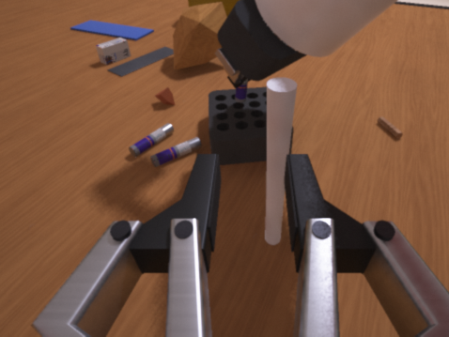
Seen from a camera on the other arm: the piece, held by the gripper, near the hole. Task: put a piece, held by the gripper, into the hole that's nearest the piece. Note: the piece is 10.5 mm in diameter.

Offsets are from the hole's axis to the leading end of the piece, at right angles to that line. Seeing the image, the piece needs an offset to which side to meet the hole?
The left
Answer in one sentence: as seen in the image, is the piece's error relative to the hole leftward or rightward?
Its error is rightward.
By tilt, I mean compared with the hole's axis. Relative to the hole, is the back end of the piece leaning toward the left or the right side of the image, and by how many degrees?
Toward the right side, 5 degrees
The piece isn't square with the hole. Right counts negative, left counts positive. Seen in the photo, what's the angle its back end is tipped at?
-5°
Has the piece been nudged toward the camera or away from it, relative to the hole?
Away from it
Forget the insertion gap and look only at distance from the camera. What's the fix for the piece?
Move it toward the camera.
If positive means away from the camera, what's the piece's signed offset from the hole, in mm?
+2.8 mm
